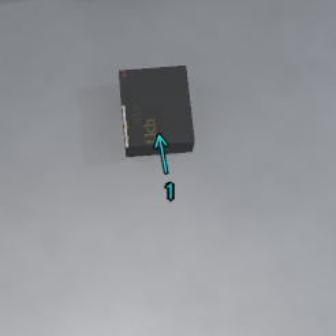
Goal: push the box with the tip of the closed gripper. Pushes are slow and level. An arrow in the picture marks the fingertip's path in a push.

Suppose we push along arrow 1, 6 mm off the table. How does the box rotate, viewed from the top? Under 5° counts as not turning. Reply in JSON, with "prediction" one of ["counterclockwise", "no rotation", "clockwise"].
{"prediction": "no rotation"}
